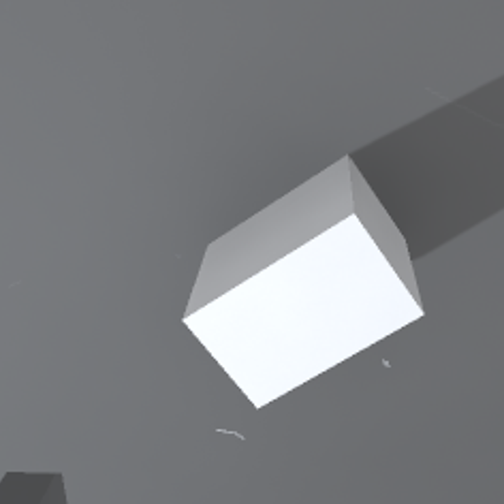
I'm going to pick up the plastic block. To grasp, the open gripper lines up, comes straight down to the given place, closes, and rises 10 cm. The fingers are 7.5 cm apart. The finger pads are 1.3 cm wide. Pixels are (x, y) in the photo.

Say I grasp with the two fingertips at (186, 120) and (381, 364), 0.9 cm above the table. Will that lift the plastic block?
Yes.
